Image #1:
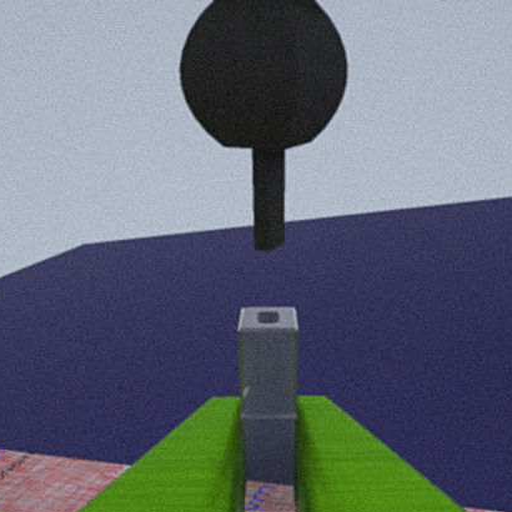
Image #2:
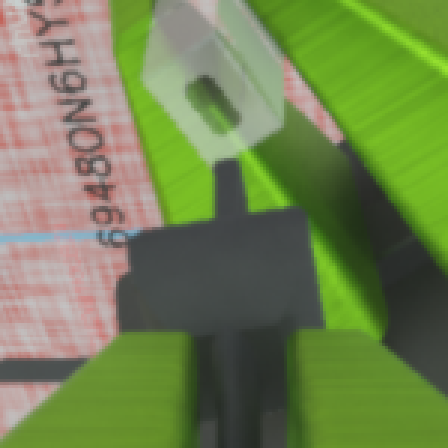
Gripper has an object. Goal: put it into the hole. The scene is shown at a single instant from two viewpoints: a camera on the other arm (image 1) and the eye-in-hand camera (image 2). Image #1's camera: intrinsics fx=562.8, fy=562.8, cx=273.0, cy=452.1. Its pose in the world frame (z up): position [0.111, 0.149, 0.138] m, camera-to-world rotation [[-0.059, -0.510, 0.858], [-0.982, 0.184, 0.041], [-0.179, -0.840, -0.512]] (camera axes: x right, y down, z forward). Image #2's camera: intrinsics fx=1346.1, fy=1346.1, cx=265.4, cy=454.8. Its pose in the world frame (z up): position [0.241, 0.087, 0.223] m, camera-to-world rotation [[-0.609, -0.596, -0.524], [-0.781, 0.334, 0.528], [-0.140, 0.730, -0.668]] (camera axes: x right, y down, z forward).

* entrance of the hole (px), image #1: x=268, y=317
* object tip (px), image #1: x=269, y=246
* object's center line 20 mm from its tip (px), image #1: x=268, y=71
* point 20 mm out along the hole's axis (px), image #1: x=266, y=171
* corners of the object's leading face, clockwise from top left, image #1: x=252, y=250, x=269, y=240, x=286, y=242, x=269, y=252
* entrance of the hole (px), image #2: x=213, y=105
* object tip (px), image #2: x=230, y=183
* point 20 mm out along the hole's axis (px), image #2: x=203, y=210
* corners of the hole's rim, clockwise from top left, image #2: x=179, y=89, x=207, y=71, x=245, y=122, x=218, y=139
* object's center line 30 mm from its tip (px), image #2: x=237, y=402
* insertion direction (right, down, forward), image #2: [0.01, -0.65, 0.76]
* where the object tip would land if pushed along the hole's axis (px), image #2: x=234, y=128
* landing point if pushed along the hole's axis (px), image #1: x=270, y=323

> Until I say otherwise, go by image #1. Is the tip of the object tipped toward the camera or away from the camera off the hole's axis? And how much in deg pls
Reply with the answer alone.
away, 5°

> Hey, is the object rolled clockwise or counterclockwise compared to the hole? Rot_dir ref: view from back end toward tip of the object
clockwise

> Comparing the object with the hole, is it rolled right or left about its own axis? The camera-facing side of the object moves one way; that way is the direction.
left

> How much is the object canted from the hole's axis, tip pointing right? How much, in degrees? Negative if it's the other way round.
0

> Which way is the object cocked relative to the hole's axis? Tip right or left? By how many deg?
0°

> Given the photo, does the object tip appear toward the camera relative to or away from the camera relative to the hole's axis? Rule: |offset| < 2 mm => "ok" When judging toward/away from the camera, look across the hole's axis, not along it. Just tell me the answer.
toward

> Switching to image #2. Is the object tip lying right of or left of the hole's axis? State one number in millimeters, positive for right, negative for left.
+2

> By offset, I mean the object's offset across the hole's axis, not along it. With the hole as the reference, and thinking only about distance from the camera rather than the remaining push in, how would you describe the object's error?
Further from the camera than the target

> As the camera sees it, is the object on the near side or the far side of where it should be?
the far side
